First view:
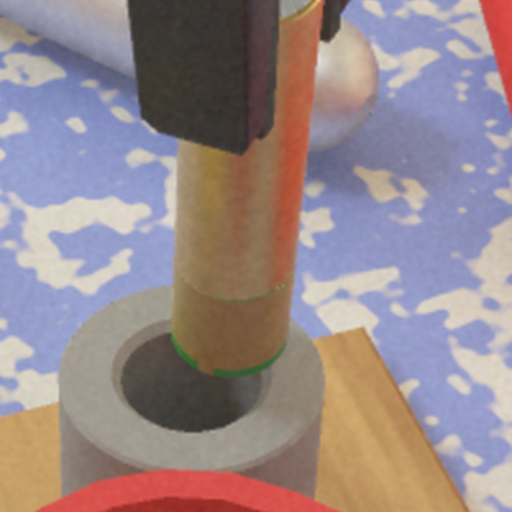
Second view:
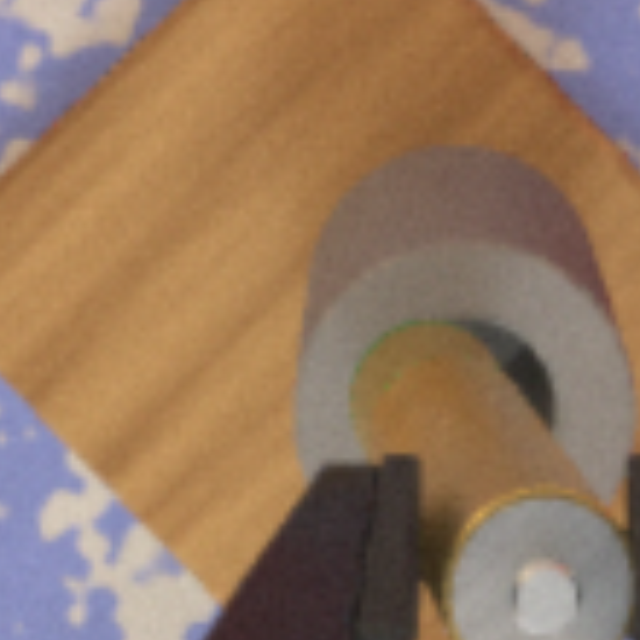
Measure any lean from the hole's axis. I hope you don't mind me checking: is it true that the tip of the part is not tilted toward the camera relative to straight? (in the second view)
Yes

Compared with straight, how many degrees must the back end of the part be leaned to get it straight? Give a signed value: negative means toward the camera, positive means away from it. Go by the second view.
+3°

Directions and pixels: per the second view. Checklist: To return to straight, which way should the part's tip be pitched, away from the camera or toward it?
The tip should be pitched 3° toward the camera.

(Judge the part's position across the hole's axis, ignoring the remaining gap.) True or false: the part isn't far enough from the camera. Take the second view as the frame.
True

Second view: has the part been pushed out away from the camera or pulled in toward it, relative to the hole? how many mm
pulled in toward the camera, 3 mm

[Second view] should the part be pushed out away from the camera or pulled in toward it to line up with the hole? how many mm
pushed out away from the camera, 3 mm

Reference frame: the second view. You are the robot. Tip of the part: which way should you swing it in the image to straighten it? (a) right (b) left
a

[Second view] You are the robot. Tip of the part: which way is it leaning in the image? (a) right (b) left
b

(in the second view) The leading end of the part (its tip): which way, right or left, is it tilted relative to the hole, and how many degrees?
Left, 7°

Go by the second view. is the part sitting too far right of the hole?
no
